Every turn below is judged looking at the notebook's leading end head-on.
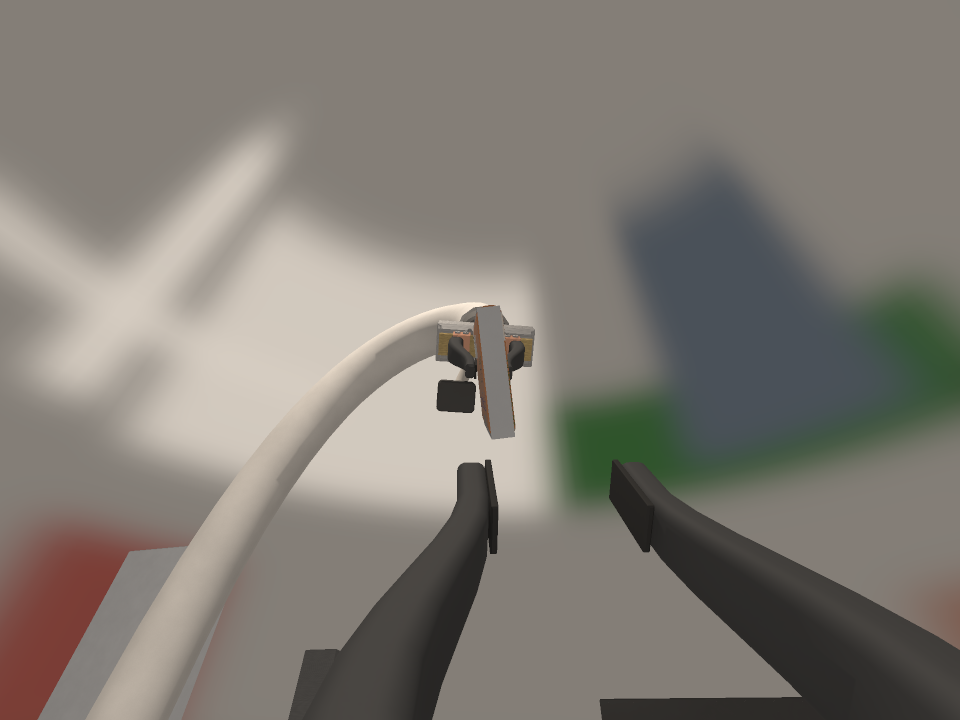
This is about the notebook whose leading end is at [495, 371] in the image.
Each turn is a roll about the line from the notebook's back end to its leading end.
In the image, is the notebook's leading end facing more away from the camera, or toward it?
toward
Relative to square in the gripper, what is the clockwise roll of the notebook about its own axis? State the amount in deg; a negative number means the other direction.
-10
